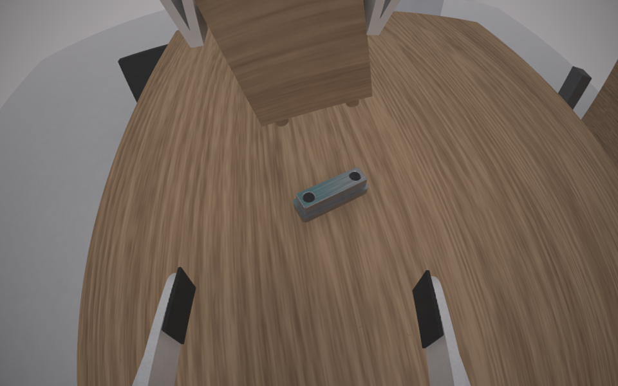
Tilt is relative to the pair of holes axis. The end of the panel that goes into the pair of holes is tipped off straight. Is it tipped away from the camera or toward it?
away
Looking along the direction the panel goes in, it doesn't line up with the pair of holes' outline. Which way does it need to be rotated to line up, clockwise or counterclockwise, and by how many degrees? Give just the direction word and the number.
counterclockwise 19
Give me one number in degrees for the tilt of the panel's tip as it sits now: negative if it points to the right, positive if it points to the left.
-11°
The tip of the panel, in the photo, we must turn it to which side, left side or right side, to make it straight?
left
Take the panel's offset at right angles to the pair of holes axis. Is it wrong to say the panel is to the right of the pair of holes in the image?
Yes
